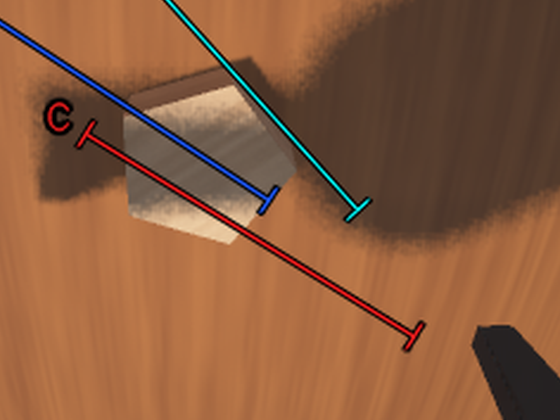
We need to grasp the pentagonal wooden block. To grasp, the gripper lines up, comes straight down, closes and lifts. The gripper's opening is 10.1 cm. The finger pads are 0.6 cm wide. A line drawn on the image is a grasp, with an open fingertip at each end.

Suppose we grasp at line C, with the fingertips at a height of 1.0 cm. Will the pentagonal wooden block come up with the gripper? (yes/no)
no
